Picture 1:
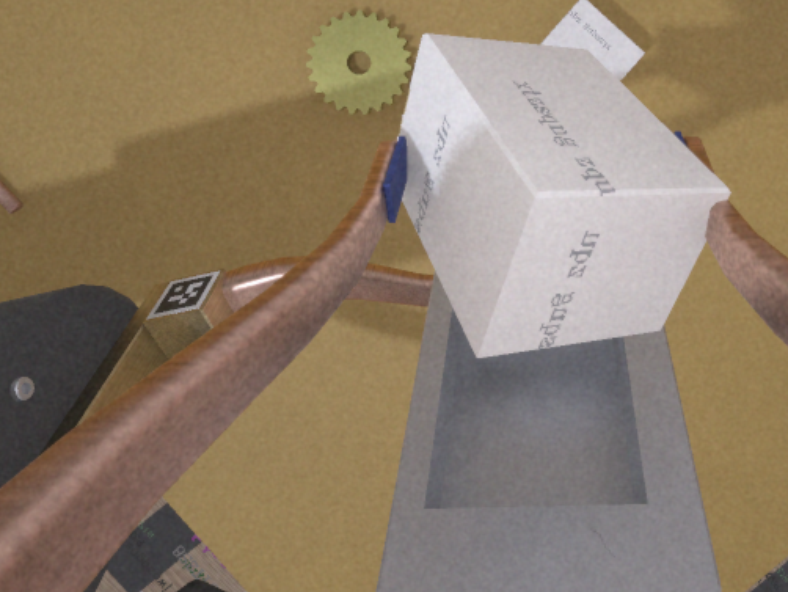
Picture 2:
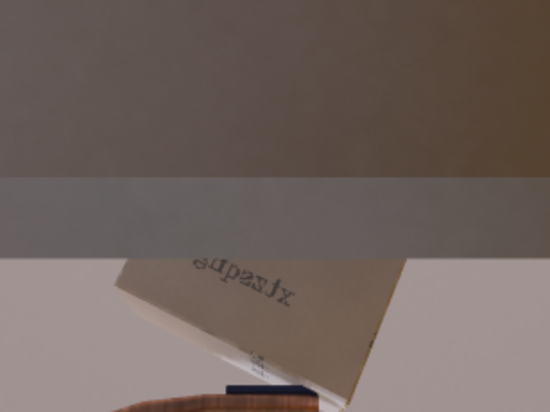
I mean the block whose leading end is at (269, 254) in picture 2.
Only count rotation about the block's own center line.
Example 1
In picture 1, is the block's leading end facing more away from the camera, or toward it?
Away

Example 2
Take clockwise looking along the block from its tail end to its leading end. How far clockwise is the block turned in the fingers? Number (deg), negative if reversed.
-25.6

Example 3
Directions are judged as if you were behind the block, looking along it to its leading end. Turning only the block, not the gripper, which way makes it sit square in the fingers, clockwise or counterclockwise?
Clockwise

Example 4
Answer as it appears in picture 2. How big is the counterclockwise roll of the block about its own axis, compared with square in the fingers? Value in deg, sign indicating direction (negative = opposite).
-25.6

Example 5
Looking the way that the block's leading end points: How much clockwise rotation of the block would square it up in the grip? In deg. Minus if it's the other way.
25.6
